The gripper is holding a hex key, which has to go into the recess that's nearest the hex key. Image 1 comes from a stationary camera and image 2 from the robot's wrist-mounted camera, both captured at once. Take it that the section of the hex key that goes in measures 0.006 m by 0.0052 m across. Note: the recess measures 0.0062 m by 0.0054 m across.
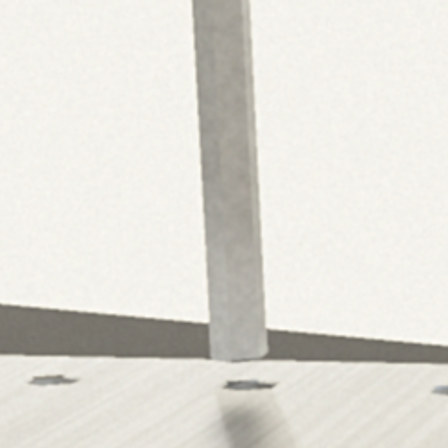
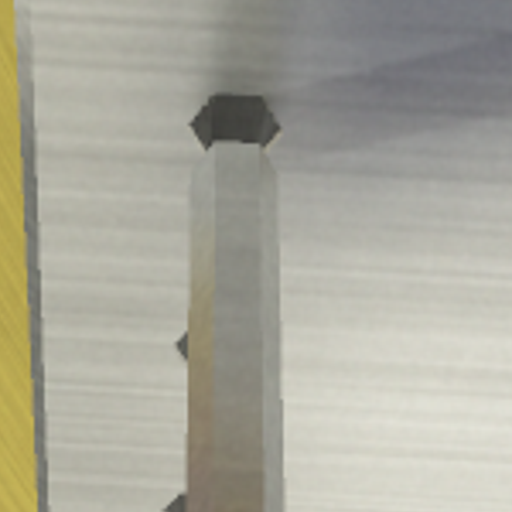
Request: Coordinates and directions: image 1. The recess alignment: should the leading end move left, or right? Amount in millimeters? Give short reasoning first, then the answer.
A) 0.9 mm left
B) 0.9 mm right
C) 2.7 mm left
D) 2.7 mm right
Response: Leading end at (239, 358), recess at (248, 384)
Gap along the axis ≈ 2.8 mm
Pushed straight in, it lands at (240, 384)
Its miss has a component of 8.5 px left
Scale that way ≈ 9.78 px/mm
Offset = 8.5 / 9.78 = 0.9 mm
Final answer: B

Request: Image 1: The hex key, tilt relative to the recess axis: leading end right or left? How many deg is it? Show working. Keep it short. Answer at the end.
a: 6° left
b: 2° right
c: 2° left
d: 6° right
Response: Leading end at (239, 358)
30 mm back along its center line: (224, 64)
If it were straight, that would be at (232, 63)
The difference has a component of 8.2 px left
At about 10.05 px/mm, that's 8.2 / 10.05 = 0.8 mm
Its back end leans asin(0.8 / 30) = 2° that way, so its leading end points right
Final answer: b

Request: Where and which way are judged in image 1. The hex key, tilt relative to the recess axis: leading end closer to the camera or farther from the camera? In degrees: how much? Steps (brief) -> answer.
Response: If it were straight, the hex key would be seen about 80° from end-on
It's seen about 79° from end-on
Its back end leans 80 - 79 = 1° closer to the camera, so its leading end points farther from the camera
Final answer: 1° farther
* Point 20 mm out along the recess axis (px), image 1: (244, 191)
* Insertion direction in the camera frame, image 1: [0.06, 0.97, 0.22]
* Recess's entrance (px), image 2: (234, 130)
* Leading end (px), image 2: (233, 168)
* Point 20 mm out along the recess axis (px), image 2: (227, 348)
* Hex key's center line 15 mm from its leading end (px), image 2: (234, 335)
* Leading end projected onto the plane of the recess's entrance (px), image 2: (234, 140)

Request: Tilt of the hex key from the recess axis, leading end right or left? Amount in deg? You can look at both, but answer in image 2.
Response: 2° left

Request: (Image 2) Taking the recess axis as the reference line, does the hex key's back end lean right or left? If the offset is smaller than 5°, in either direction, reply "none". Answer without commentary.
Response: none
